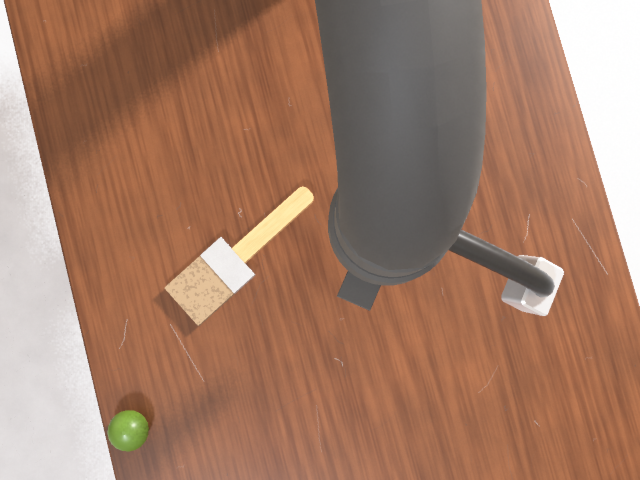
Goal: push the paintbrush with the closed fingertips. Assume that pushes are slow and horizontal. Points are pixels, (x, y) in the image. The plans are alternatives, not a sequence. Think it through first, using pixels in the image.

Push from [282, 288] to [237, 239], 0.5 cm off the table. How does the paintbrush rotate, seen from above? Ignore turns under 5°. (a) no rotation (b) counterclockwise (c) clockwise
Center of mass: [234, 259]
Looking along the push, its line passes 1.5 cm right of the center of mass.
Pushing on the right turns it counterclockwise.
Answer: b

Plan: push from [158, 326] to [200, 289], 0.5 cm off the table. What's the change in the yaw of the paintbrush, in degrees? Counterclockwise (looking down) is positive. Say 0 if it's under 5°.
Center of mass: [234, 259]
The line of the push goes through the center of mass.
That leaves almost no lever to turn it.
Answer: 0

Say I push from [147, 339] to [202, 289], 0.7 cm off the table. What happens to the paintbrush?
Center of mass: [234, 259]
Looking along the push, its line passes 0.1 cm right of the center of mass.
That leaves almost no lever to turn it.
Answer: It slides along with almost no turn.

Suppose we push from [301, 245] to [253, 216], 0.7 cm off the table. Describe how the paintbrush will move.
Center of mass: [234, 259]
Looking along the push, its line passes 4.4 cm right of the center of mass.
Pushing on the right turns it counterclockwise.
Answer: It slides, and turns counterclockwise by about 25° (seen from above).

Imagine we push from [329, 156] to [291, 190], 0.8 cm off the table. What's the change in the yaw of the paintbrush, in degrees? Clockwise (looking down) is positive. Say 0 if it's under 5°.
Center of mass: [234, 259]
Looking along the push, its line passes 1.2 cm right of the center of mass.
The fingertip meets that side 63° from head-on, so it slides along it, and the force ends up near the center of mass.
Answer: 0
